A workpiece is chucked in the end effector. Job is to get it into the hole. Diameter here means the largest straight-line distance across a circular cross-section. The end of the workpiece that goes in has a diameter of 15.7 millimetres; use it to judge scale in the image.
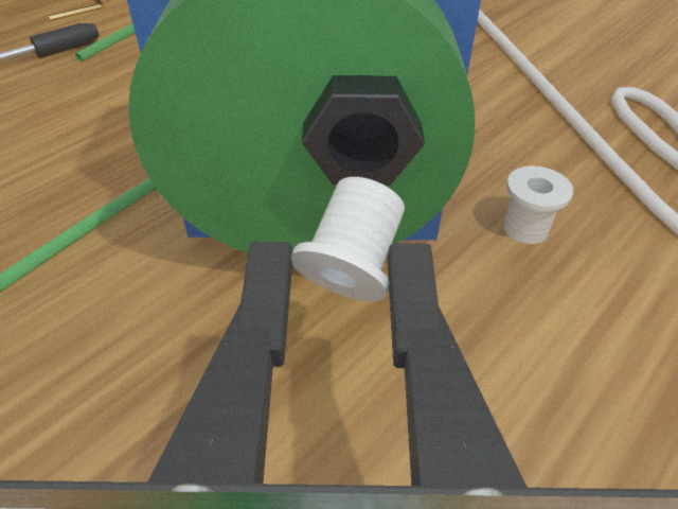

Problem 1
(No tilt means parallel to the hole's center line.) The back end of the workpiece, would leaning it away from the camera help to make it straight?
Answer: No

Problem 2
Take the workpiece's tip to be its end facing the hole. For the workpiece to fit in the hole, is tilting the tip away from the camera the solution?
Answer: Yes

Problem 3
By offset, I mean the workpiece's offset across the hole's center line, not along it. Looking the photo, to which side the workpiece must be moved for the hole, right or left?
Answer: Left

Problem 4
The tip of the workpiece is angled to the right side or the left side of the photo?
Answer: It is angled to the right side.

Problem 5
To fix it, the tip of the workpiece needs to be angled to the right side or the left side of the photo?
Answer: It needs to be angled to the left side.

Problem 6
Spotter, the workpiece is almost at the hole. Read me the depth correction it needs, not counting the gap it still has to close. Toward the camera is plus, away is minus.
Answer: +2.5 mm

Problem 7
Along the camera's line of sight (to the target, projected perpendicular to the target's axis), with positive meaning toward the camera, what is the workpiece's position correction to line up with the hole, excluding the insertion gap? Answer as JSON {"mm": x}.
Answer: {"mm": 2.5}
